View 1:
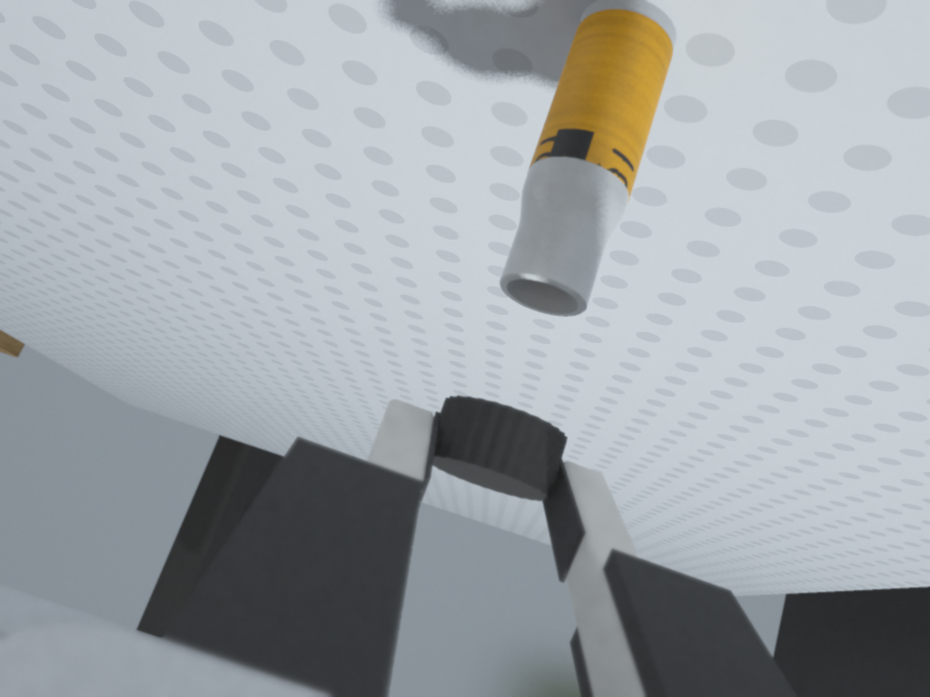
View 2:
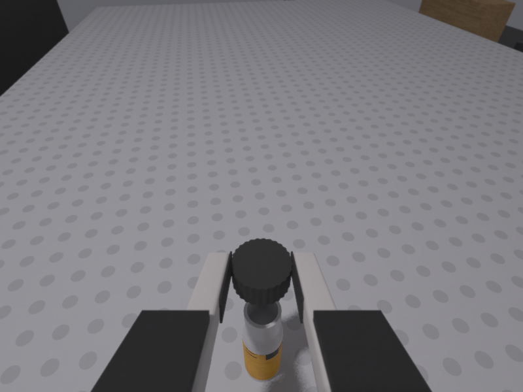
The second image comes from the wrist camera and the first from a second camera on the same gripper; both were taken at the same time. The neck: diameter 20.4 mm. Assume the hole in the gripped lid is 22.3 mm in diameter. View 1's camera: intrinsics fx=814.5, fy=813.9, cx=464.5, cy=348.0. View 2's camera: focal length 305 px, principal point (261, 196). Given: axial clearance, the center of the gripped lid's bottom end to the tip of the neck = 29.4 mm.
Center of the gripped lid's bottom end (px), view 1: (505, 420)
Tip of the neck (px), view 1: (542, 296)
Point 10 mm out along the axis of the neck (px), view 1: (529, 337)
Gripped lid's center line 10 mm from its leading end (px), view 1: (491, 464)
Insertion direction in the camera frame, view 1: [0.31, -0.91, 0.28]
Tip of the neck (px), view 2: (262, 309)
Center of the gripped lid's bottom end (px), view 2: (261, 278)
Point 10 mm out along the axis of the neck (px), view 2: (262, 299)
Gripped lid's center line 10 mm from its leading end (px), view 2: (261, 266)
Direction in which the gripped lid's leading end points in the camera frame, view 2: [0.00, 0.75, 0.67]
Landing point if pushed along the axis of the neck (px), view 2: (261, 310)
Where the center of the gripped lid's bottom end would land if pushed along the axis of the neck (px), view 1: (545, 297)
